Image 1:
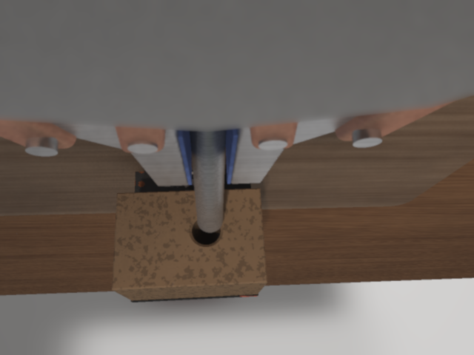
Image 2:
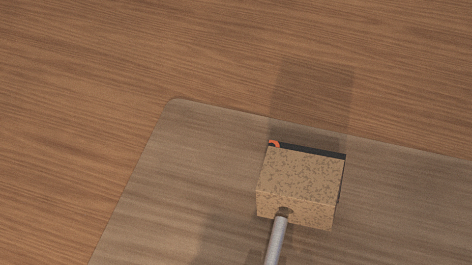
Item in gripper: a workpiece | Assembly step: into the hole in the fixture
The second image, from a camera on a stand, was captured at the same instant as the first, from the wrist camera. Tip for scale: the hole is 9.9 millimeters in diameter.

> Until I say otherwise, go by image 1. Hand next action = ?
Tilt the workpiece's back end 9° down in the image, pivoting on its tip. Shift the workpiece 1.3 mm left and 1.9 mm down in the image. Then guide it straight in.

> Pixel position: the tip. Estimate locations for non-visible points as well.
x=210, y=220

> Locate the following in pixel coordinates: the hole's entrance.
x=206, y=230

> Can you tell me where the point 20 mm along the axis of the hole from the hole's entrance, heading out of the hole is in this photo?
x=204, y=213

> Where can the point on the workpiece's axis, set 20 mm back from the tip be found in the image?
x=209, y=192

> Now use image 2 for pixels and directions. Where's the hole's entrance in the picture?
x=285, y=211

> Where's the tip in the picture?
x=281, y=218

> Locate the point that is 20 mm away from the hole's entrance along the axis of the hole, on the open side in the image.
x=278, y=238

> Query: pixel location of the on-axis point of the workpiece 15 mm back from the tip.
x=276, y=240

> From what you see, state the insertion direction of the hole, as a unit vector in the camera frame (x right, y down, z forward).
[0.26, -0.78, 0.56]

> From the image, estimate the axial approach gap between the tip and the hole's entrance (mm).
5.1 mm

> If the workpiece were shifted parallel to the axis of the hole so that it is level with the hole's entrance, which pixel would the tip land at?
x=283, y=212

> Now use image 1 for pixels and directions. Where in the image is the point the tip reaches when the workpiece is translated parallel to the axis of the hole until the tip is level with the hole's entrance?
x=210, y=224
